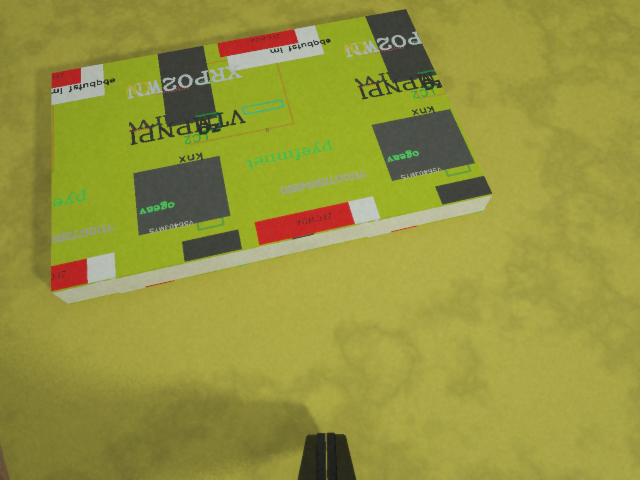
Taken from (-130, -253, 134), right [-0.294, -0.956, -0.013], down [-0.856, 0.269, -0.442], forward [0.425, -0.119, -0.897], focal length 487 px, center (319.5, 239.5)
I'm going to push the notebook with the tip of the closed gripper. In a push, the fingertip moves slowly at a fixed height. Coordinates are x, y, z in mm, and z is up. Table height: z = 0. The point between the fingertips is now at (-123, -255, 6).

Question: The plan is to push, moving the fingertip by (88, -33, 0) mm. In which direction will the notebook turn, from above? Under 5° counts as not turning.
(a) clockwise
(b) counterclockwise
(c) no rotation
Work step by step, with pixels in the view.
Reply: The push goes from (326, 444) to (342, 132).
In the view, it goes mostly up.
The center of mass is at (257, 139).
The push's line passes right of the center of mass.
Pushing up, right of the center of mass, turns it counterclockwise.
Answer: b

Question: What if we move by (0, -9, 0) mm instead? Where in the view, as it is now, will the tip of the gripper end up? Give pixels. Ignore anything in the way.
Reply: (361, 432)
